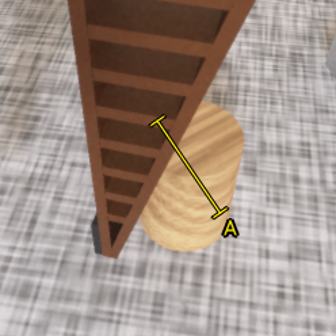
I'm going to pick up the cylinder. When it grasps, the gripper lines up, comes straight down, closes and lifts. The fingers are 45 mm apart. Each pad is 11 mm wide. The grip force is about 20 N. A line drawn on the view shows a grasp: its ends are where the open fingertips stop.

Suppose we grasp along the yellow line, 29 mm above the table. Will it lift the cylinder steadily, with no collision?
Yes.
